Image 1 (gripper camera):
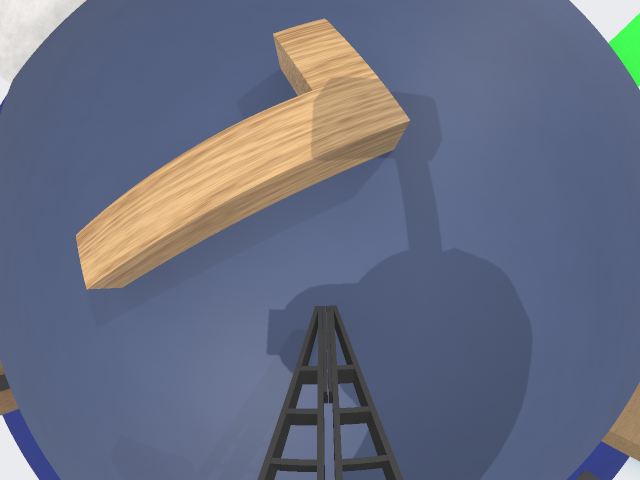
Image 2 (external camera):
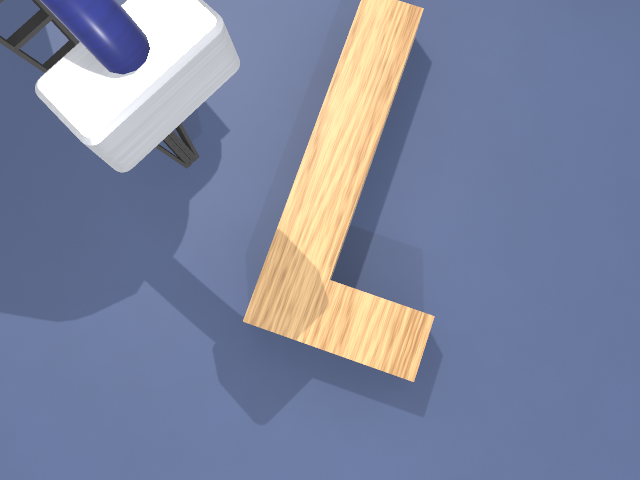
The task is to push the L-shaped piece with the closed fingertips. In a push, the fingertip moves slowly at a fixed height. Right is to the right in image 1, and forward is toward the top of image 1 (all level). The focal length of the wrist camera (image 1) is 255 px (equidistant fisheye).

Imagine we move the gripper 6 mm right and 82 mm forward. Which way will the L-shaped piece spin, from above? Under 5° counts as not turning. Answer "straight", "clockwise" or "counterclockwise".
counterclockwise
